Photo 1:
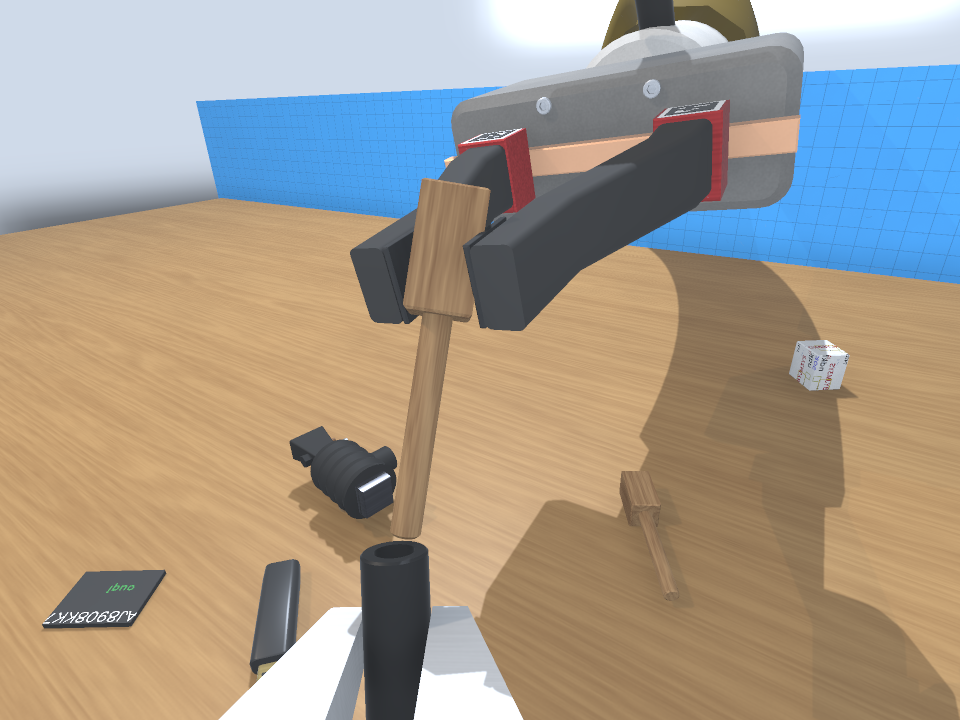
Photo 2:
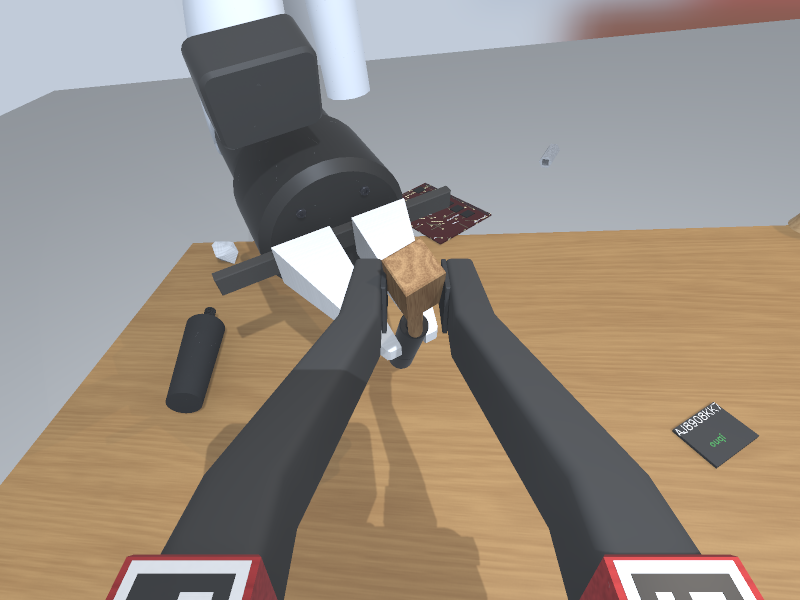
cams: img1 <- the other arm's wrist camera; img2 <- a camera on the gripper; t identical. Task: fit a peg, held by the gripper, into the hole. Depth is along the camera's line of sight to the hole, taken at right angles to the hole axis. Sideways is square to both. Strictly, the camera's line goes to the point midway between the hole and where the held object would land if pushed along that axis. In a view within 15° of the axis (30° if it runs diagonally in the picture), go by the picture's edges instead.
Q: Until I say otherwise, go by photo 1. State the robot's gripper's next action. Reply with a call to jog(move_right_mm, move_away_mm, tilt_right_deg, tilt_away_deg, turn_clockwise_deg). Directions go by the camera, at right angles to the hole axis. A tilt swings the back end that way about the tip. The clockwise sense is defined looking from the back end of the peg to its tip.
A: jog(-2.0, -2.7, -11, 1, 0)
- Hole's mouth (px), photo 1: x=394, y=551
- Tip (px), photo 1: x=405, y=535
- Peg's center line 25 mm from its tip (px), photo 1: x=425, y=400
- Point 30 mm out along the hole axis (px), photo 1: x=388, y=382
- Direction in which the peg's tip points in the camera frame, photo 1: [-0.15, 0.99, -0.02]
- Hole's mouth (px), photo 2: x=414, y=324
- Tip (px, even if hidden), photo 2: x=415, y=330
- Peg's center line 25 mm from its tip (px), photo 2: x=414, y=311
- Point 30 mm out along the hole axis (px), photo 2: x=427, y=292
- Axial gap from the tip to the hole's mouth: 1.8 mm
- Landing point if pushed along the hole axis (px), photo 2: x=414, y=332
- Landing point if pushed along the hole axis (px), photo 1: x=405, y=545
